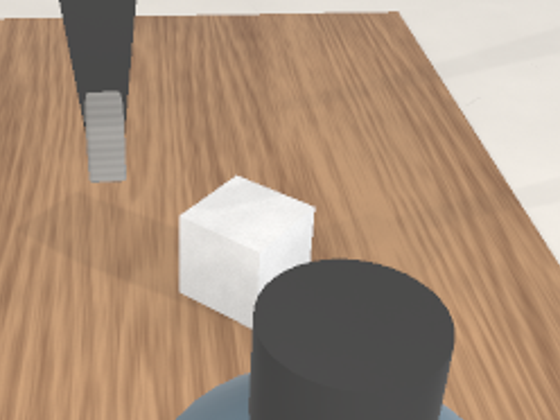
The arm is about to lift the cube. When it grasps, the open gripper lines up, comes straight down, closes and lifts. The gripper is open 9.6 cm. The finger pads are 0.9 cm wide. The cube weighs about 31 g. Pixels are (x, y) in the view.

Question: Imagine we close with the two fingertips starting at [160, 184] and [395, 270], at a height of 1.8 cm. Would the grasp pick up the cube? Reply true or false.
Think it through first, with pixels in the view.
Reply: Way in: clear.
The fingers overlap it by 1.5 cm from their tips.
Width at the pads: 3.2 cm
Once gripped, the pads press on it head-on.
Weight: about 31 g
Center of mass: [245, 250], 1.6 cm horizontally from the middle of where it's gripped
The pads can hold that.
Answer: true
